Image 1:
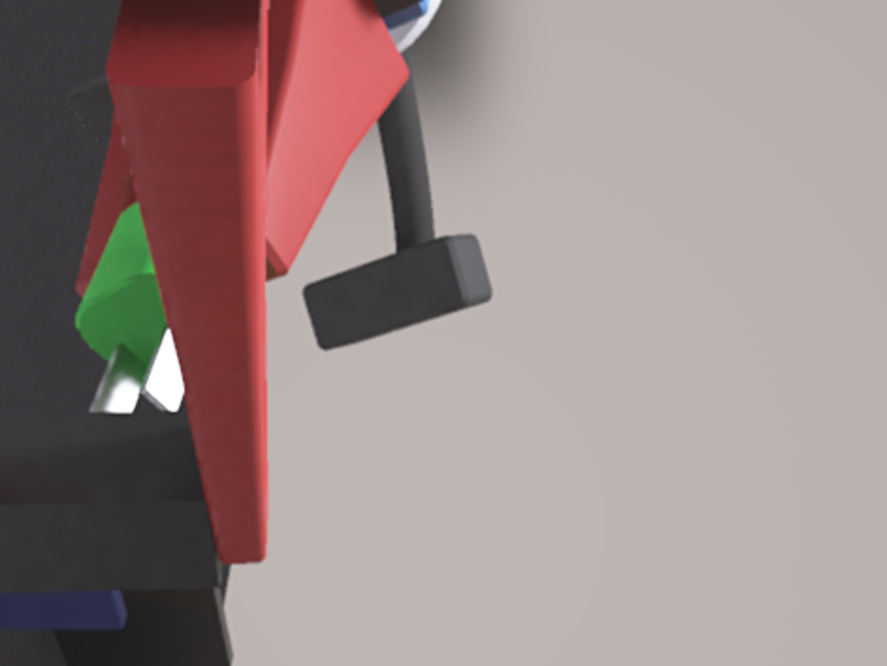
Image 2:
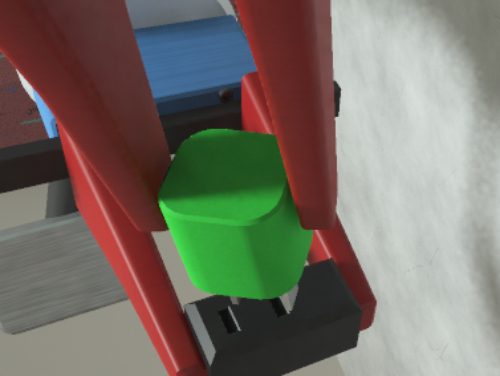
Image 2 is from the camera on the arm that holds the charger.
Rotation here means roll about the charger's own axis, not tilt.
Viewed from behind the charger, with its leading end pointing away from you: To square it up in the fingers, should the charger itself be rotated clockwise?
no
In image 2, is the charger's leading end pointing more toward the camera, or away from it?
away
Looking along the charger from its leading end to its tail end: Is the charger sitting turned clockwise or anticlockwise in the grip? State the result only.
anticlockwise
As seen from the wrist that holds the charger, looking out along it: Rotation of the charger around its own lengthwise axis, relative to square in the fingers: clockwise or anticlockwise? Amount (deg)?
9 degrees clockwise
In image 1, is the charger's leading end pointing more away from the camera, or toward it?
toward
